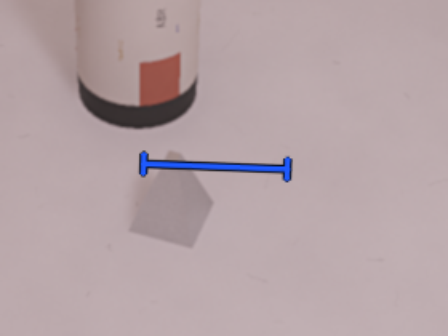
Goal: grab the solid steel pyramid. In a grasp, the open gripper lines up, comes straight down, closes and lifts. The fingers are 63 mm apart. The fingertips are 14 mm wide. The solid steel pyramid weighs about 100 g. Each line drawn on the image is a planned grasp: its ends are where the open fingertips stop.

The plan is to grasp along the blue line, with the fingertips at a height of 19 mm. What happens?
It slips out as the fingers close.
